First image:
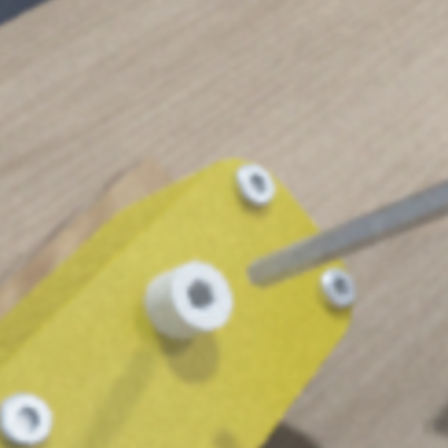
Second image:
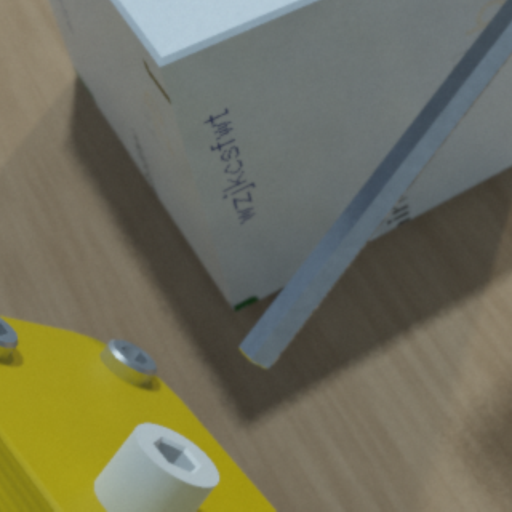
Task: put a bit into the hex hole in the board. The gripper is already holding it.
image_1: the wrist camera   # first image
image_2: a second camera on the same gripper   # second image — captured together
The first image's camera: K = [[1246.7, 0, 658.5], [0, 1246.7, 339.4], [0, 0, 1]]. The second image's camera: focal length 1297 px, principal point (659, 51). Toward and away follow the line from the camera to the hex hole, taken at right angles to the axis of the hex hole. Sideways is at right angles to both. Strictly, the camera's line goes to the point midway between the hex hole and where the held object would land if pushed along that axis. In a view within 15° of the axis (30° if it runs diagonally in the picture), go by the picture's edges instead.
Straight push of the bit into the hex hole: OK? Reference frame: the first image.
Yes. It's lined up and straight, so push it straight in.
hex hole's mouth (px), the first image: (202, 295)
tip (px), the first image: (257, 275)
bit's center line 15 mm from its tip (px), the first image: (347, 238)
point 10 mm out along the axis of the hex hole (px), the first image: (257, 273)
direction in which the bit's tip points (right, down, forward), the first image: [-0.82, 0.24, 0.53]
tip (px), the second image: (254, 357)
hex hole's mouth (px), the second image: (177, 454)
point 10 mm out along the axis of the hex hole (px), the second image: (254, 355)
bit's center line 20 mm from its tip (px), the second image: (404, 163)
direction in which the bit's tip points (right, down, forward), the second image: [-0.60, 0.79, -0.08]
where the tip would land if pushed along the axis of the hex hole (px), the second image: (179, 455)
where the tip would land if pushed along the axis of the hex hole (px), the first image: (203, 297)
